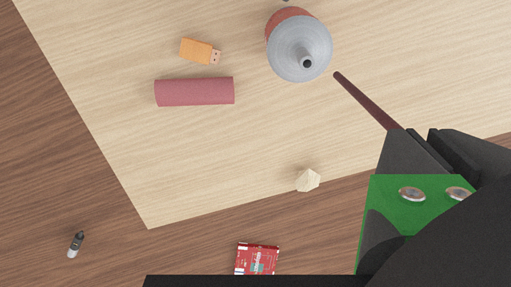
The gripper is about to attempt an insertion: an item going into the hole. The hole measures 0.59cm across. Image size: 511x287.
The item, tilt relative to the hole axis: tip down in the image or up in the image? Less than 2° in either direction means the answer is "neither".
down

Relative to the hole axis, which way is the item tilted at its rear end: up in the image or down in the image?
up

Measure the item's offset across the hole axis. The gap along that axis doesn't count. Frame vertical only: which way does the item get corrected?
Toward the top

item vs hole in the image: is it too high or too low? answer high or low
low

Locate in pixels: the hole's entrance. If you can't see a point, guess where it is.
(307, 63)

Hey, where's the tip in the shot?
(336, 74)

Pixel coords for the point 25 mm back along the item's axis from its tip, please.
(346, 84)

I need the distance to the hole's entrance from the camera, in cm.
23.9 cm

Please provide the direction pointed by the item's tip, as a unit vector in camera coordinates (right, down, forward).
[0.00, -0.39, 0.92]

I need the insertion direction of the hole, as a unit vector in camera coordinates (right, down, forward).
[0.00, -0.44, 0.90]

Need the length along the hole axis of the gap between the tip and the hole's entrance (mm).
21.9

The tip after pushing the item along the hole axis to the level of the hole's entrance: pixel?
(329, 66)
